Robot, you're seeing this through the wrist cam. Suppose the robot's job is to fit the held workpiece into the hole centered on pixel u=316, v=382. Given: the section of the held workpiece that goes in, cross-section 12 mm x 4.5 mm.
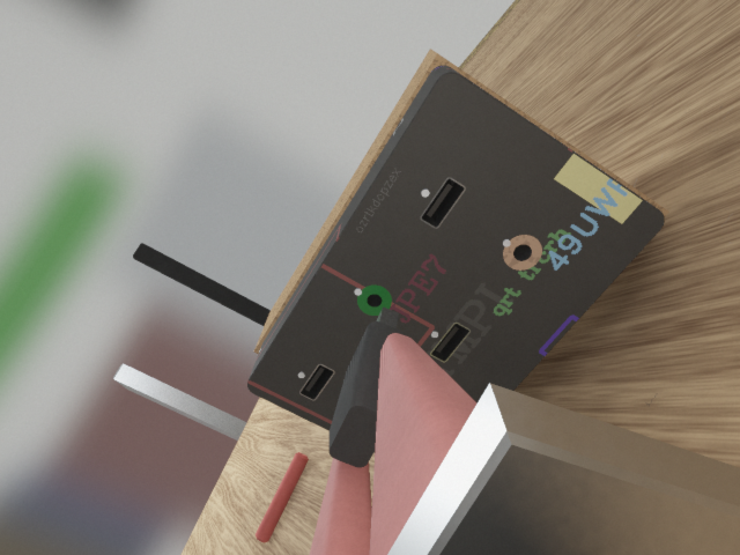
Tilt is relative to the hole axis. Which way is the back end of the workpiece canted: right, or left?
It's canted left.

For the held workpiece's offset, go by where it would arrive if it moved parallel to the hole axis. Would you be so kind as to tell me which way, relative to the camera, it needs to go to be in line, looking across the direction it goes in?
Away from the camera

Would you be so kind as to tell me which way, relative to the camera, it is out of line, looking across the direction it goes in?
Toward the camera

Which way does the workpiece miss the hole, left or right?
right

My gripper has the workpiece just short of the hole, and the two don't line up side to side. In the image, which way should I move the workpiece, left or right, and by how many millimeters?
Left, 16 mm

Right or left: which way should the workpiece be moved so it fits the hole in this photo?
left

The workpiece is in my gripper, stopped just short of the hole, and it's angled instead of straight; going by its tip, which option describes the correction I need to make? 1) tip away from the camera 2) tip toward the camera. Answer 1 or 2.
1

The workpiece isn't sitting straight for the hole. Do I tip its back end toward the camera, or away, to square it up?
Toward

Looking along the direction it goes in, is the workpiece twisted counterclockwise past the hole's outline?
Yes.

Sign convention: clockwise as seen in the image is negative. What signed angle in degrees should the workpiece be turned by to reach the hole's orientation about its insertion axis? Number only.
-10

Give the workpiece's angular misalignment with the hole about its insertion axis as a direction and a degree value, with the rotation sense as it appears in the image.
anticlockwise 10 deg
